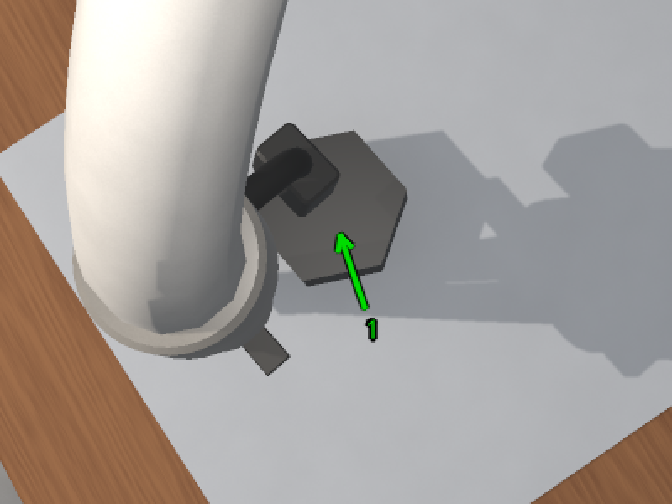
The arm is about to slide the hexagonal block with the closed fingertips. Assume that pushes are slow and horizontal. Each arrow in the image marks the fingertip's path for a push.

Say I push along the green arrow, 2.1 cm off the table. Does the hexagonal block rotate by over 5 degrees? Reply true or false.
false
